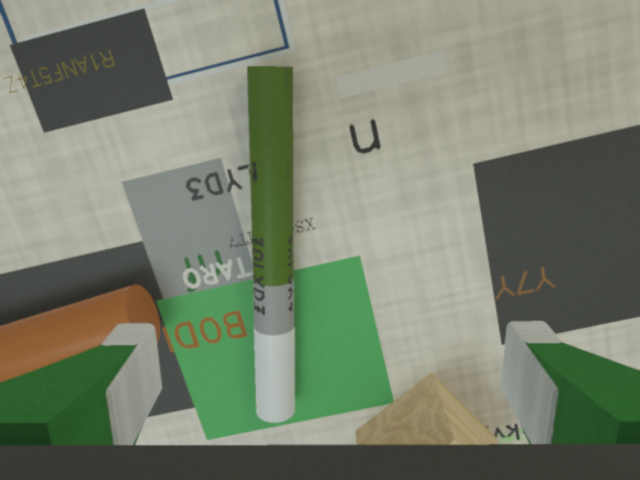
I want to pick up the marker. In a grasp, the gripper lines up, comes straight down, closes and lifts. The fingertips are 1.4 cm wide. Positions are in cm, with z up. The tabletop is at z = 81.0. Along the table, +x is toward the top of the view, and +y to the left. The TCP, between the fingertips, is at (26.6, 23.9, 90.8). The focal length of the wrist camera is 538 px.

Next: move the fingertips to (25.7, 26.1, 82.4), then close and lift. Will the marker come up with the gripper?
No.
